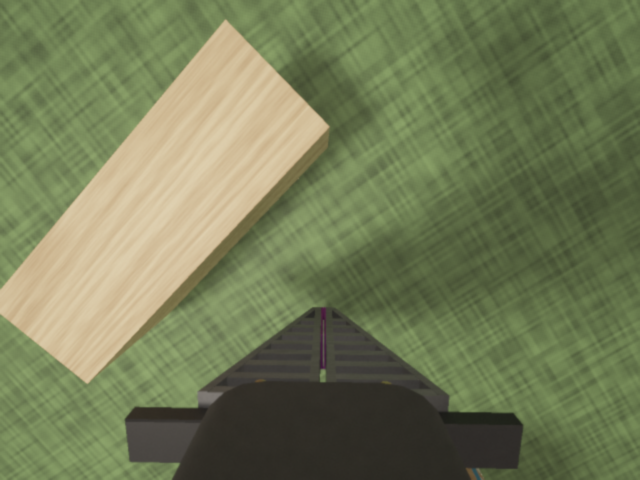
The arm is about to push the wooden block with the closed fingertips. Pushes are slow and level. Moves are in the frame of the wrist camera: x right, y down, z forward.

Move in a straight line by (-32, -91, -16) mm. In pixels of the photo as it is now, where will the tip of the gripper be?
(257, 141)

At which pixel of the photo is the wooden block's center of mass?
(188, 211)

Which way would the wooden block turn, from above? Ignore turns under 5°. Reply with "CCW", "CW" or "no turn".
CCW

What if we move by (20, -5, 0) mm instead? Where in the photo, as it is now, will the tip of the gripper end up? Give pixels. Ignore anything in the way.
(360, 312)
